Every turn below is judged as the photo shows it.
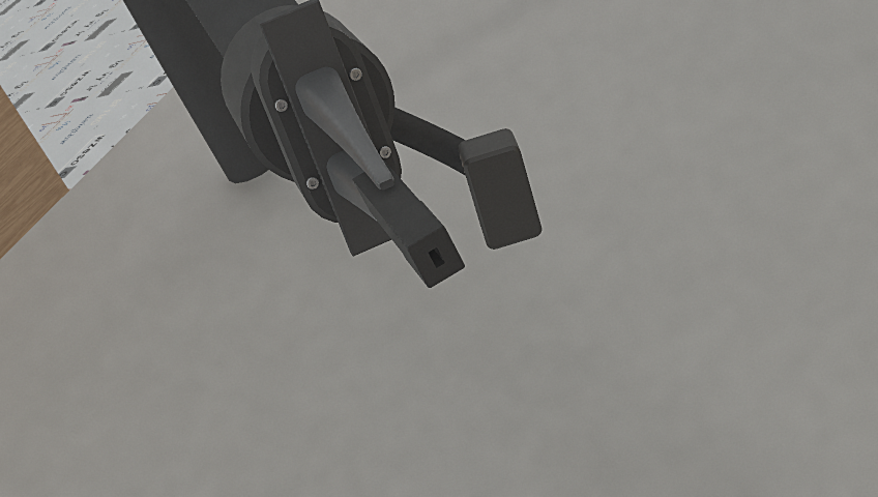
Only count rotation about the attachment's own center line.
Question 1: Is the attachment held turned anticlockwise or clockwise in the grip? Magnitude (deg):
anticlockwise, 7°
